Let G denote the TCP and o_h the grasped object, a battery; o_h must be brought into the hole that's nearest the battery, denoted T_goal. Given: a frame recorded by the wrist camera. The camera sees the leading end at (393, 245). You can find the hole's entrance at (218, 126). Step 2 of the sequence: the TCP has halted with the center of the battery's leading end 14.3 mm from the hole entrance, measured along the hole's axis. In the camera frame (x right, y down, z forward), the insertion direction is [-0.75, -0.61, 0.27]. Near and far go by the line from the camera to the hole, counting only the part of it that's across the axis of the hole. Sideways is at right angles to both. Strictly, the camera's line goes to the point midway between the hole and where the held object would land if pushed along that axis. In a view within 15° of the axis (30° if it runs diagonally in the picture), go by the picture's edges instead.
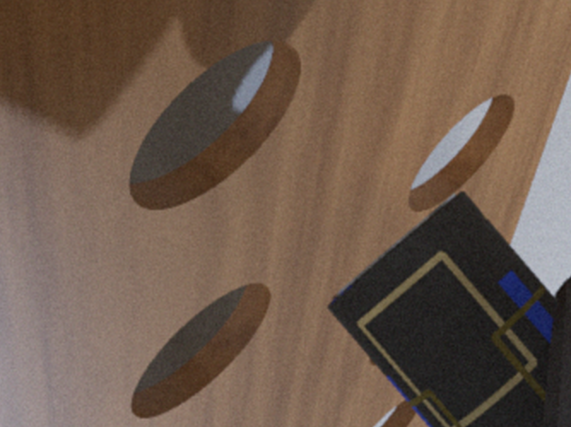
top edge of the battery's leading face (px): (461, 188)
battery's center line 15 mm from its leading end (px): (513, 386)
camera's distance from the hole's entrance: 11.7 cm
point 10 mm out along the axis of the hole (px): (306, 208)
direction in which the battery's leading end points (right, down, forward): [-0.65, -0.76, 0.01]
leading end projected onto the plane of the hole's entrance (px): (273, 135)
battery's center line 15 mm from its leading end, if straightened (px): (528, 368)
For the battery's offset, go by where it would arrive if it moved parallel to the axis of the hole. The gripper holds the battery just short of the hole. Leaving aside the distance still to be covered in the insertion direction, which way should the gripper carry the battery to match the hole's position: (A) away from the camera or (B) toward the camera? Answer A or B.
B
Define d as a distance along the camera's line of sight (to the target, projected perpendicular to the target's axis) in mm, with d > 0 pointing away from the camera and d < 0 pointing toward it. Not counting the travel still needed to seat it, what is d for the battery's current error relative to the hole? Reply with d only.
8.7
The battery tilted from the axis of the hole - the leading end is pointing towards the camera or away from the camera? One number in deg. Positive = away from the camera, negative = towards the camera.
-17
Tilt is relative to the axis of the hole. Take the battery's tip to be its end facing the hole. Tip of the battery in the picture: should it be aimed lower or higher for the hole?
lower
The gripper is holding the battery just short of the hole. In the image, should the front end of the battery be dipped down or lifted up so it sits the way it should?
down
